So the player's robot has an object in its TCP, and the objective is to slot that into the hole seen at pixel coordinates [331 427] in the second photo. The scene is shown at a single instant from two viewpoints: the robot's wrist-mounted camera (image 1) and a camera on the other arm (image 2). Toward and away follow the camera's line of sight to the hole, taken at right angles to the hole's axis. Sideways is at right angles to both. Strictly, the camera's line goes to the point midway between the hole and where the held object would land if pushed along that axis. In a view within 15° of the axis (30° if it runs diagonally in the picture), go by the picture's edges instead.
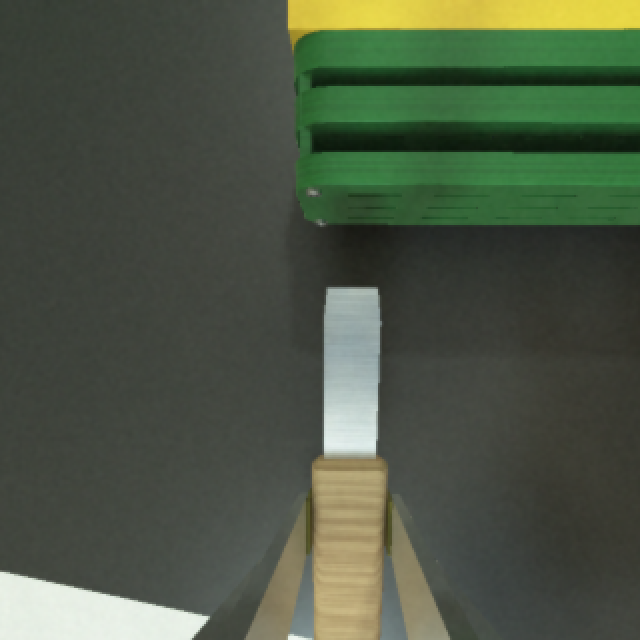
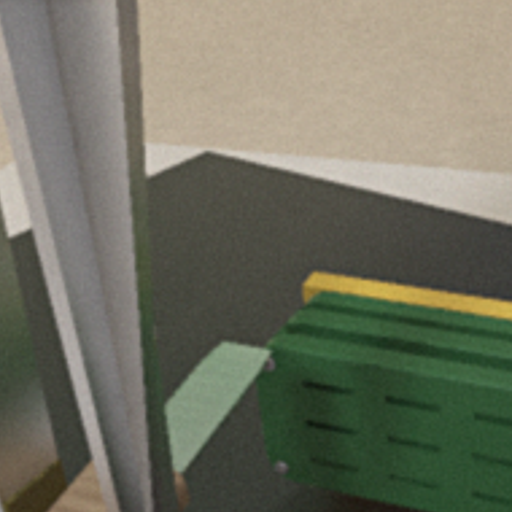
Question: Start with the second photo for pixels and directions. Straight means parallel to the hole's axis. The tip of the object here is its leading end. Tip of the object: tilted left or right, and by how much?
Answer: Left by 3.4°

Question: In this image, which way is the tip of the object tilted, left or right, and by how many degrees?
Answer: Left, 3.4 degrees

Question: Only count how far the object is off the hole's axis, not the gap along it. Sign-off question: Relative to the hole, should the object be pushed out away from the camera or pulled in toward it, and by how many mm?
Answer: Out away from the camera, 28.9 mm

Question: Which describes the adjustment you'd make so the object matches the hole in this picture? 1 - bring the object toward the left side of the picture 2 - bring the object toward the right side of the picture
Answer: 2

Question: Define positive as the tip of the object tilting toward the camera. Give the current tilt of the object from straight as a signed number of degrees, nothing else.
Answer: 4.9

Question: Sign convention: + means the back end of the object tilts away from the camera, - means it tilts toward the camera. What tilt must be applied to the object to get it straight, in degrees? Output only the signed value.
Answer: -4.9
